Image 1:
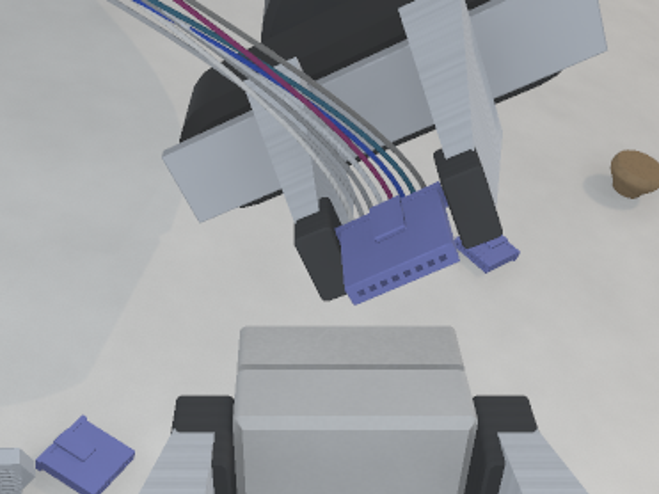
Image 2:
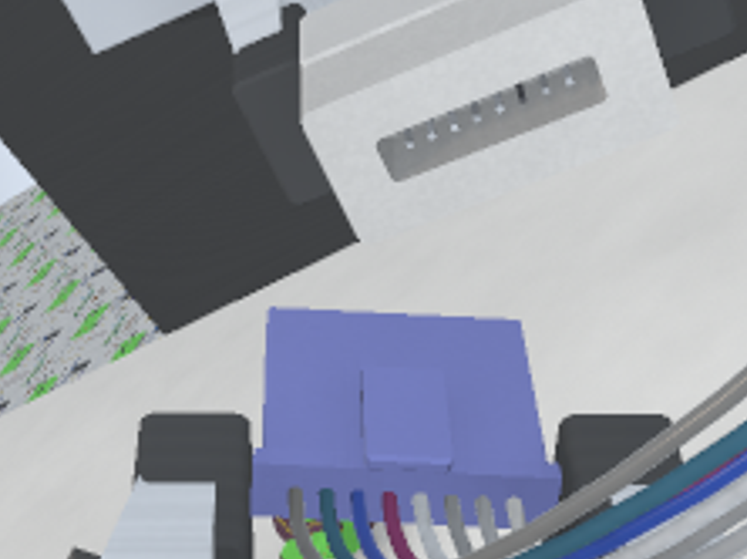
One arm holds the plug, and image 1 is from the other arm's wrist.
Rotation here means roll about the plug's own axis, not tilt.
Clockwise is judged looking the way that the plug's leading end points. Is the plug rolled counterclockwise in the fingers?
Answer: no
